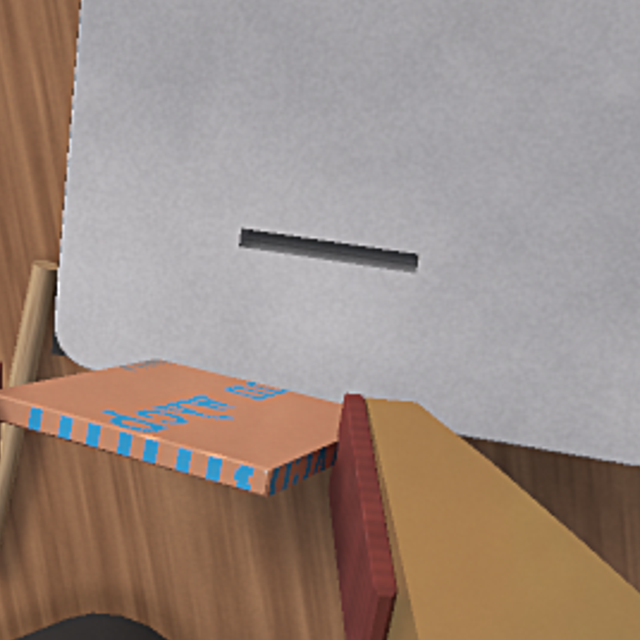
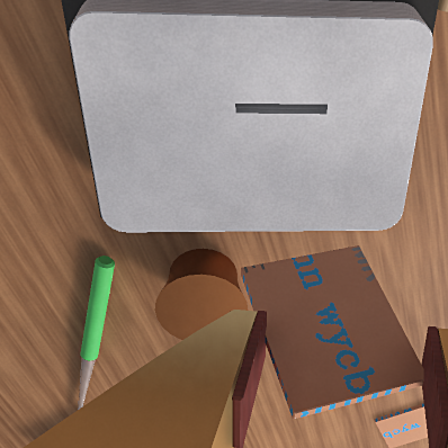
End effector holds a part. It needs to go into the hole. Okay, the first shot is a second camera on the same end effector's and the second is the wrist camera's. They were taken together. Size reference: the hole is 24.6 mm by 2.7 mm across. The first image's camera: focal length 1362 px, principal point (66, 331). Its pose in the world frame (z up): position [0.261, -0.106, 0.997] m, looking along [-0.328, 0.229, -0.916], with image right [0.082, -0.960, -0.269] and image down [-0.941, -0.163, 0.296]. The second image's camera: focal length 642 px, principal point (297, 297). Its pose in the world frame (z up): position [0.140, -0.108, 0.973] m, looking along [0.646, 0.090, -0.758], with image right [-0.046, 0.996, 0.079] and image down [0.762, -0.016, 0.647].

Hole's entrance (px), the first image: (327, 250)
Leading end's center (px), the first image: (269, 396)
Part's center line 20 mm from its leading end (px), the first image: (184, 422)
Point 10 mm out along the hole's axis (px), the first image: (320, 268)
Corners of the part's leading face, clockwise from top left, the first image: (158, 358), (393, 416), (389, 438), (154, 379)
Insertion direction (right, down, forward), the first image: [0.27, -0.30, 0.92]
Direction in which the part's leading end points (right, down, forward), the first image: [0.48, -0.06, 0.87]
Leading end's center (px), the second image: (300, 259)
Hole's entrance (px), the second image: (281, 108)
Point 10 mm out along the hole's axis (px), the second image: (284, 125)
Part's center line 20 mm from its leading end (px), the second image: (336, 341)
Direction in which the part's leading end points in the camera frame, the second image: [-0.32, -0.75, 0.58]
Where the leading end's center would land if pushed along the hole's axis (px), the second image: (280, 115)
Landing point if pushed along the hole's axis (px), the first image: (330, 238)

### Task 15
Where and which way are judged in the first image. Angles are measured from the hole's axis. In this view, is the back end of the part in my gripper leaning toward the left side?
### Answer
Yes

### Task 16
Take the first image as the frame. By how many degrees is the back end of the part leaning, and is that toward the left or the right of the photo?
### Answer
13.5°, toward the left.

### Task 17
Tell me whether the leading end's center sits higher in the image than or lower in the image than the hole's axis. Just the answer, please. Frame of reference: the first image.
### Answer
Higher

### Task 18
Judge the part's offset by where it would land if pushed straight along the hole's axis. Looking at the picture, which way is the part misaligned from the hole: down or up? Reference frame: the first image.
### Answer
Up

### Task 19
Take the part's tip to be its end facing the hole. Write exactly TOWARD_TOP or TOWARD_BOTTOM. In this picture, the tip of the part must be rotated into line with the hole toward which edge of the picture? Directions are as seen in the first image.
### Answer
TOWARD_TOP

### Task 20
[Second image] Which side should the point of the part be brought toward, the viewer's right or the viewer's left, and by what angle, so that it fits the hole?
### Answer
The viewer's right, 12.5°

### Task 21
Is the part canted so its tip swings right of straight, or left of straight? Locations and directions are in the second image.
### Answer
Left

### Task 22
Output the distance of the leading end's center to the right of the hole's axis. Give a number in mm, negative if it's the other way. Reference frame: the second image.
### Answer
-0.5
